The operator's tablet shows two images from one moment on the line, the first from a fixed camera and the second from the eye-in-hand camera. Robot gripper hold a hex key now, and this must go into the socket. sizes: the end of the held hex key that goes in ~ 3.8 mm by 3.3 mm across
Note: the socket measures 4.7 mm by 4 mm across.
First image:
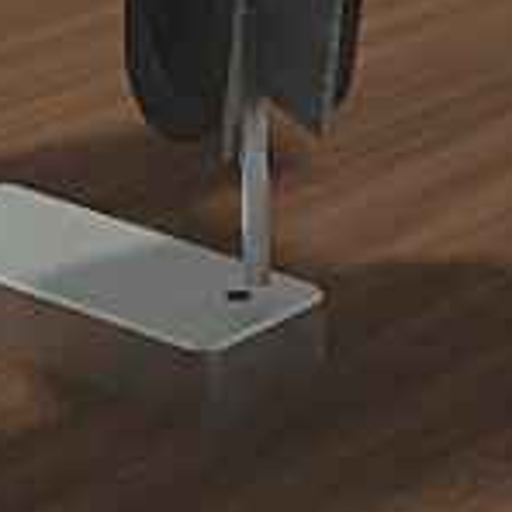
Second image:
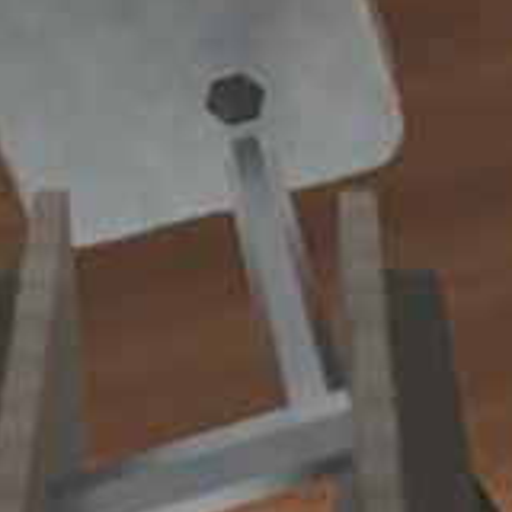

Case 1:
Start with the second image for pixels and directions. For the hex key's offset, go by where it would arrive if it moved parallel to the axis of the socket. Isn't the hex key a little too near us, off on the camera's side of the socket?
No
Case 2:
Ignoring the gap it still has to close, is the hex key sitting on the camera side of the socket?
No
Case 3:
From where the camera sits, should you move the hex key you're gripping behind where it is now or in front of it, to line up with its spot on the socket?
In front
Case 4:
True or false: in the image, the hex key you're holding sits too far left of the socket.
False
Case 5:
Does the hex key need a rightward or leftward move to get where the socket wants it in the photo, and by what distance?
Leftward, 1.0 mm
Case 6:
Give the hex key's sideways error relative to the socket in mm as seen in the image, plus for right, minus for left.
+1.0 mm
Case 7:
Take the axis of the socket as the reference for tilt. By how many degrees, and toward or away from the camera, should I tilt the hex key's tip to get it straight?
11 degrees, toward the camera.
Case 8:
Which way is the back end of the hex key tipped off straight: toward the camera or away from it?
The back end is tipped toward the camera.
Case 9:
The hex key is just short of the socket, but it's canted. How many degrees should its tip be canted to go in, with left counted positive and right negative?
-4°
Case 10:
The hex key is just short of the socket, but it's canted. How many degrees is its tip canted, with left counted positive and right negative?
+4°
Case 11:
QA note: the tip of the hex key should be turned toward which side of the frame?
Right
